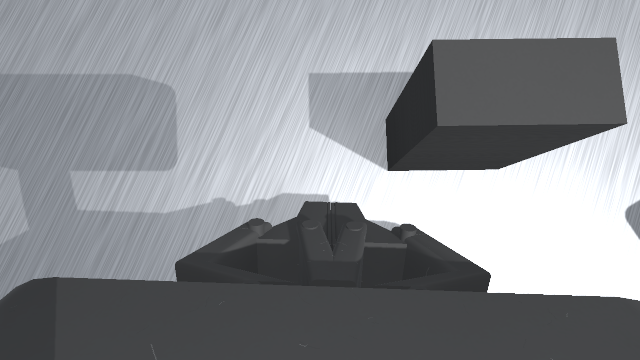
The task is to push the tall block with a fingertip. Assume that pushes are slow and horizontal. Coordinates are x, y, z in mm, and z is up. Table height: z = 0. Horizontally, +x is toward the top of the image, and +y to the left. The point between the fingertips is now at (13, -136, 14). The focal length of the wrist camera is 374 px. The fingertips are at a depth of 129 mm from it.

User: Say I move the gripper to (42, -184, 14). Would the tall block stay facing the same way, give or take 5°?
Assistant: Yes
